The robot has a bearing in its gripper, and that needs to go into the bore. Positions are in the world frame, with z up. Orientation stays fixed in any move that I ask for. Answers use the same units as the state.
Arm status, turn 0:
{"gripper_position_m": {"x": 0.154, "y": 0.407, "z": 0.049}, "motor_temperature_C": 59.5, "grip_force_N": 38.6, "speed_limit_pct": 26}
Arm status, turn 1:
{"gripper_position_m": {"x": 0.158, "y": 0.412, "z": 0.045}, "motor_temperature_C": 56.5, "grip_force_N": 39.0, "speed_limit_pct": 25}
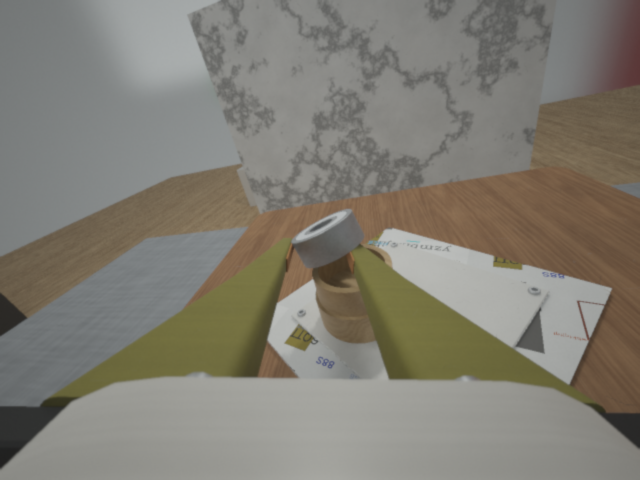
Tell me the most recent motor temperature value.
56.5 C
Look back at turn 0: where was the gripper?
{"x": 0.154, "y": 0.407, "z": 0.049}
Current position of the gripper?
{"x": 0.158, "y": 0.412, "z": 0.045}
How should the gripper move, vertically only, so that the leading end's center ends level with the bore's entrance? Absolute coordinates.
{"x": 0.158, "y": 0.412, "z": 0.036}
